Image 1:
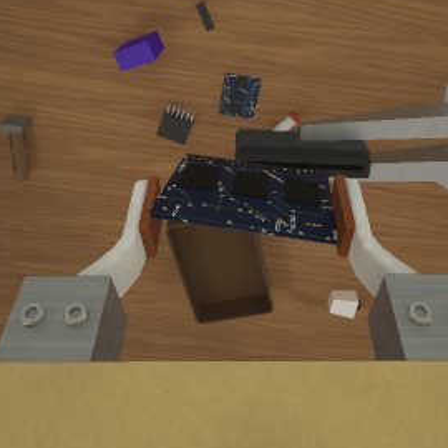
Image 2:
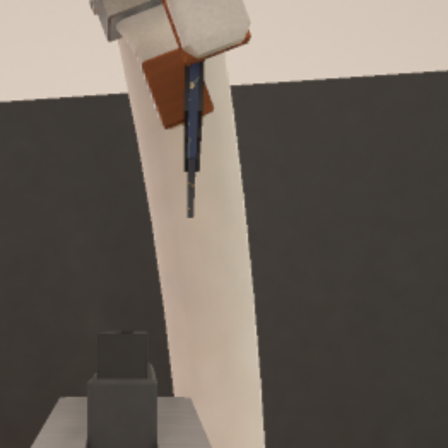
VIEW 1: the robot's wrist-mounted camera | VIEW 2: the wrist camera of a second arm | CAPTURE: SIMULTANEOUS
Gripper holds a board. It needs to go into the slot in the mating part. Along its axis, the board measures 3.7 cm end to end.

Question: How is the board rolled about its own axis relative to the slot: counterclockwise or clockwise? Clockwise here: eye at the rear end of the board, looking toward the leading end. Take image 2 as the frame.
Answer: Clockwise

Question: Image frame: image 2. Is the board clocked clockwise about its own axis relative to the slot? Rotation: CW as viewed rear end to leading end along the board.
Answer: Yes

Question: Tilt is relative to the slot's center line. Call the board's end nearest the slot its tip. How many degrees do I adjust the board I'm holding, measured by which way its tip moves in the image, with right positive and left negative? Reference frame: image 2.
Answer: 2°

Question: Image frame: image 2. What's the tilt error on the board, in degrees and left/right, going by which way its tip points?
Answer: 2° left

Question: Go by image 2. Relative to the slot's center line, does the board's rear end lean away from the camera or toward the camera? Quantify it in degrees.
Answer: Away, 6 degrees

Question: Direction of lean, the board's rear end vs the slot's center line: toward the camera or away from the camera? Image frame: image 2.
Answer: Away

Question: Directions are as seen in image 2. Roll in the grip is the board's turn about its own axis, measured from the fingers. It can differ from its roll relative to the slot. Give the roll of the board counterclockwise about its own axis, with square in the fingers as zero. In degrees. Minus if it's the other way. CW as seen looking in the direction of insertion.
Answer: -6

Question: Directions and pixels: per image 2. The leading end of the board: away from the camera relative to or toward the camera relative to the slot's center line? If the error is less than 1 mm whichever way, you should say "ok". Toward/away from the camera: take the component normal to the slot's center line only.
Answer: Away
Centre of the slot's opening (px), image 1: (304, 166)
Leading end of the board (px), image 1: (255, 165)
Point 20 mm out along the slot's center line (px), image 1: (312, 191)
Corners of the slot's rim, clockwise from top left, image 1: (246, 161), (363, 166), (362, 171), (246, 166)
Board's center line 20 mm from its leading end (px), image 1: (249, 194)
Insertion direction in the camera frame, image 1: [0.00, -0.37, 0.93]
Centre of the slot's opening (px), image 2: (125, 332)
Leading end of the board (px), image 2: (190, 192)
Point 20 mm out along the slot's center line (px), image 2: (125, 223)
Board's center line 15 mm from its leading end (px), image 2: (193, 120)
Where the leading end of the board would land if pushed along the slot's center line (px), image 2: (189, 331)
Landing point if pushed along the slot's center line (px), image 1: (253, 131)
